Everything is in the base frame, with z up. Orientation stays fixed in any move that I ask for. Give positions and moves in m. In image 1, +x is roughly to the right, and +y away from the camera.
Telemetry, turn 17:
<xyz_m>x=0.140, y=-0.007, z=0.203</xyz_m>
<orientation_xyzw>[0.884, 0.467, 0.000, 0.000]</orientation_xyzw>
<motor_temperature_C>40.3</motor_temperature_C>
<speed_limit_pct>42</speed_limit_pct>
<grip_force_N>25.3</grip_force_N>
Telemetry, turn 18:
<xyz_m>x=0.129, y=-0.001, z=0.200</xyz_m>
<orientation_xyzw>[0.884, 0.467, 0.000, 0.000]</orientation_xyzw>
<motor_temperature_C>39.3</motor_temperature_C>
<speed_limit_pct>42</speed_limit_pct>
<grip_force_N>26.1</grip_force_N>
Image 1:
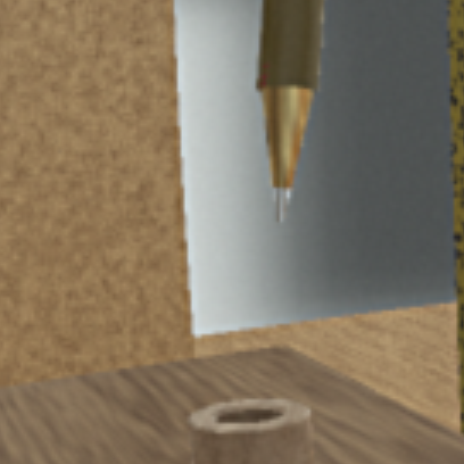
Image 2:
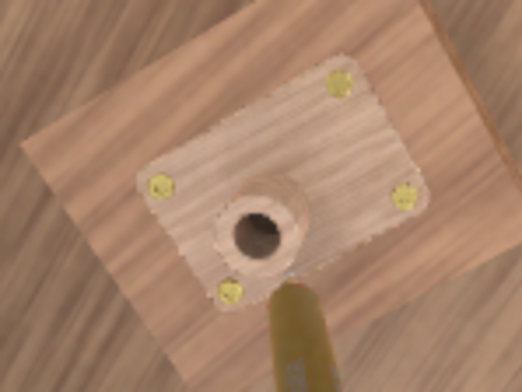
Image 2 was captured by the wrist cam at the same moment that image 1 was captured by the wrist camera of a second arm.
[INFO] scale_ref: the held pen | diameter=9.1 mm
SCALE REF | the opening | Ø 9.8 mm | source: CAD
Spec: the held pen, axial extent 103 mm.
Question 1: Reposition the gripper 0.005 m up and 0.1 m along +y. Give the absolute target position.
x=0.129, y=0.099, z=0.205
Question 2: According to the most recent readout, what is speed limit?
42%
